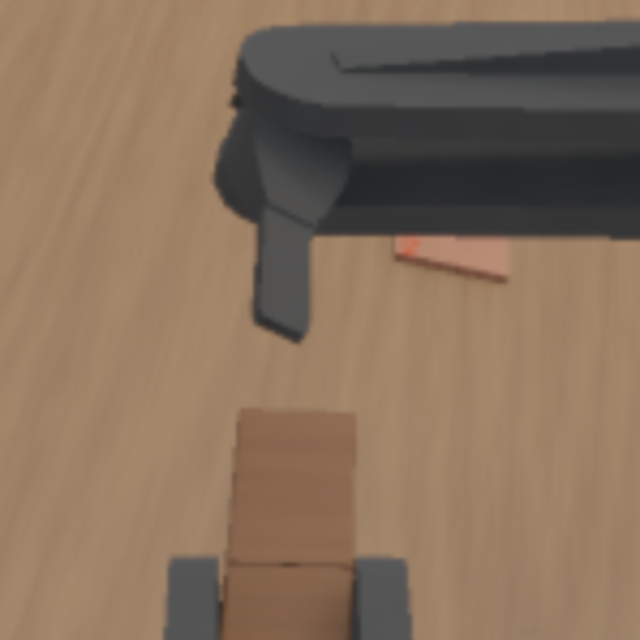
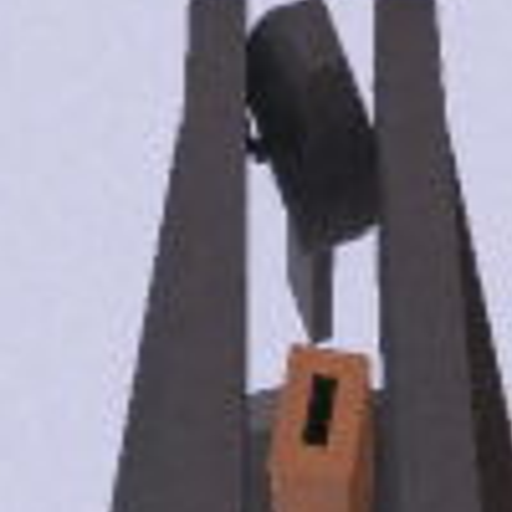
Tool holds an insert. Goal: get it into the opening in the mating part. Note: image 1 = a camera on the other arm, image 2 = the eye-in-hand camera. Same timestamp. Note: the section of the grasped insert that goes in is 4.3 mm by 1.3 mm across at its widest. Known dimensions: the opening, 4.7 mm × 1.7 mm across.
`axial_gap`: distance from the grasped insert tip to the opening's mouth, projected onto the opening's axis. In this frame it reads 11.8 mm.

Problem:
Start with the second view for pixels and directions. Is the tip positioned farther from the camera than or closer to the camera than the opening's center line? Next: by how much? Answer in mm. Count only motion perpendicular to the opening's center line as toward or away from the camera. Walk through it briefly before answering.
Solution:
The second view: tip at (309, 316), opening at (320, 410)
The first view: tip at (280, 330), opening at (296, 439)
Let g be the gap along the axis, d the offset away from the second view's camera, and s the offset to the right in the second view
s ≈ -0.2 mm
In the second view it looks 5.6 mm out along the axis: 0.34 g + 0.94 d = 5.6
In the first view it looks 8.0 mm out along the axis: 0.64 g + 0.17 d - 0.75 s = 8.0
Solving: g = 11.8 mm, d = 1.7 mm
Final answer: 1.7 mm farther
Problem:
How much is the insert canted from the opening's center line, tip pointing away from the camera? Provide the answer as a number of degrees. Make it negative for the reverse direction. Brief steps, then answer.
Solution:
Tip at (309, 316)
30 mm back along its center line: (313, 96)
If it were straight, that would be at (292, 100)
The difference has a component of 1.9 px farther from the camera
At about 17.45 px/mm, that's 1.9 / 17.45 = 0.1 mm
Its tail end leans asin(0.1 / 30) = 0° that way
Final answer: 0
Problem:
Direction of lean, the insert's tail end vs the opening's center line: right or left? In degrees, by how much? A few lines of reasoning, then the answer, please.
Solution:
Tip at (309, 316)
30 mm back along its center line: (313, 96)
If it were straight, that would be at (292, 100)
The difference has a component of 21.1 px right
At about 19.13 px/mm, that's 21.1 / 19.13 = 1.1 mm
Its tail end leans asin(1.1 / 30) = 2° that way, so its tip points left
Final answer: 2° right
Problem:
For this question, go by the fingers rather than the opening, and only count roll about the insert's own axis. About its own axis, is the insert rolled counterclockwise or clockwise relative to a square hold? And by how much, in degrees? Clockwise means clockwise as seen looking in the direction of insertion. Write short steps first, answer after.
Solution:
Across its tip, its midline runs from (301, 318) to (317, 313)
Square in the fingers, that would run from (300, 316) to (318, 316)
So it's rolled about 18° counterclockwise
Final answer: 18° counterclockwise
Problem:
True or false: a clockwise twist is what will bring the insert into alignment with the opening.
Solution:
True
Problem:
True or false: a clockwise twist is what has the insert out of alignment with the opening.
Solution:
False
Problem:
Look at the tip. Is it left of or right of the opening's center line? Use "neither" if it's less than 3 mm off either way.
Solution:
neither
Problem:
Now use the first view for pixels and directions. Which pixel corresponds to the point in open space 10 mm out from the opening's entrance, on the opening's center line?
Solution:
(301, 352)
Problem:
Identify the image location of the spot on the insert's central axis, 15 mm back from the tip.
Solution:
(285, 220)
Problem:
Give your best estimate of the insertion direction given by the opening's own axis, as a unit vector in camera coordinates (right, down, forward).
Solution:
[-0.04, 0.58, -0.81]
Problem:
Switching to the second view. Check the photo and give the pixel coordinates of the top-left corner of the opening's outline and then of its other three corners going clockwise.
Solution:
(313, 373), (338, 377), (326, 447), (301, 443)
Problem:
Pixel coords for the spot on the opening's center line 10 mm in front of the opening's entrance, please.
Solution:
(315, 353)
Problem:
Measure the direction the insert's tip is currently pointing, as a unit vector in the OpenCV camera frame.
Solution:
[-0.01, 0.58, 0.82]
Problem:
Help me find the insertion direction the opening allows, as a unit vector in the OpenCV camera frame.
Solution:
[0.03, 0.57, 0.82]
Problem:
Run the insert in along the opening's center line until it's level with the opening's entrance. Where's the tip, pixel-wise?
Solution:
(314, 384)
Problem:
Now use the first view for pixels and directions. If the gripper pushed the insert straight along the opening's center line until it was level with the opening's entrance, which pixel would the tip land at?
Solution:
(273, 431)
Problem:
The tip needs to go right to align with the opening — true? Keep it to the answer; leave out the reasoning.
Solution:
yes
